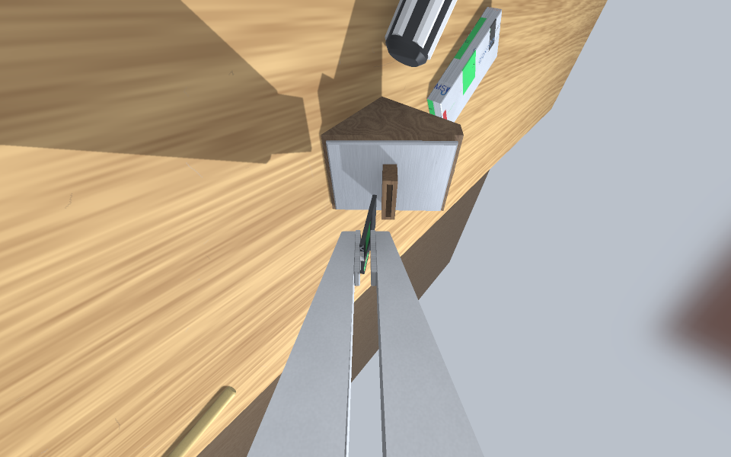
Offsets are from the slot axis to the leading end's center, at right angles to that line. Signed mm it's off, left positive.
8 mm
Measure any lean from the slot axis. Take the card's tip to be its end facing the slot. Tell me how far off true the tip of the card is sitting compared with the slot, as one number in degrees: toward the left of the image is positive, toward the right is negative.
-9°
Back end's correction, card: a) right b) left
a
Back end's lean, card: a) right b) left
b
